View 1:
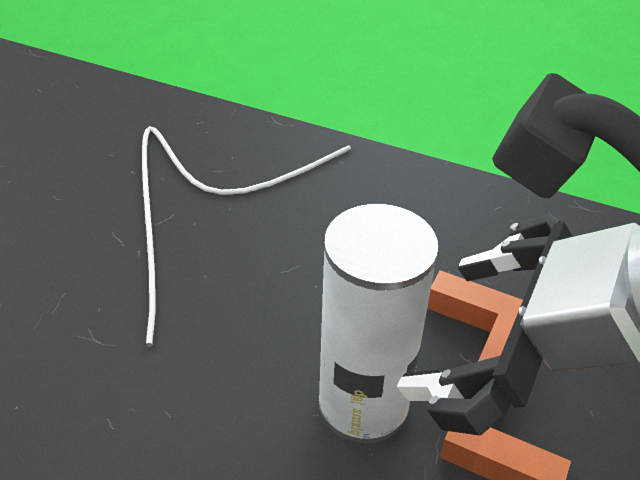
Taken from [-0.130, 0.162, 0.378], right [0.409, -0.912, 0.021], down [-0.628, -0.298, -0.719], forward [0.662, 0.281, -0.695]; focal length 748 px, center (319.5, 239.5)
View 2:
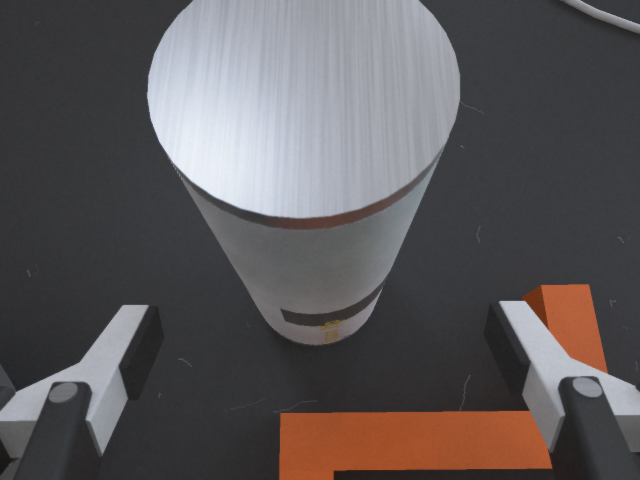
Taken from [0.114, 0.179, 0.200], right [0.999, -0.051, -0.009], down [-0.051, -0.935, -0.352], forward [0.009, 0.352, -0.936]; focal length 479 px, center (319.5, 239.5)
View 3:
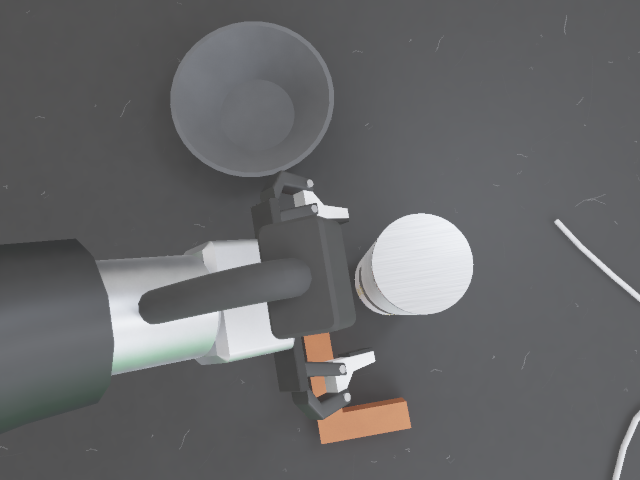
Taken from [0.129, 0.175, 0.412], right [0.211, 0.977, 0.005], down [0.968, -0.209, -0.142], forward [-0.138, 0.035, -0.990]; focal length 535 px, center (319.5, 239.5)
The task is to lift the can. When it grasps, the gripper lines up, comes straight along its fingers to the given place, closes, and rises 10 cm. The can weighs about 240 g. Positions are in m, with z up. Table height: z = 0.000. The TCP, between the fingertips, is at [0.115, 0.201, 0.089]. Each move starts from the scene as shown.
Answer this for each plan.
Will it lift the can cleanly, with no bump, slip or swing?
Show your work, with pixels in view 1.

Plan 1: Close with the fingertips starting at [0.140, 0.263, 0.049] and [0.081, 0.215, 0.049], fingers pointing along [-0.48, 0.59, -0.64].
Open fingertips: [340, 302] and [381, 411]
Their height above the table: 0.049 m
Way in: clear.
The fingers overlap it by 0.046 m from their tips.
Width at the pads: 0.052 m
Once gripped, the pads press on it head-on.
Weight: about 240 g
Center of mass: [371, 332]
The pads can hold that.
Answer: Yes.

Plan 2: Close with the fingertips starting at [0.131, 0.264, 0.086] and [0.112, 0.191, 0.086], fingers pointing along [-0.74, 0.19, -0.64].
Open fingertips: [334, 268] and [455, 338]
Their height above the table: 0.086 m
Way in: clear.
The fingers overlap it by 0.026 m from their tips.
Width at the pads: 0.050 m
Once gripped, the pads press on it about 15° from head-on.
Weight: about 240 g
Center of mass: [371, 332]
The pads can hold that.
Answer: Yes.
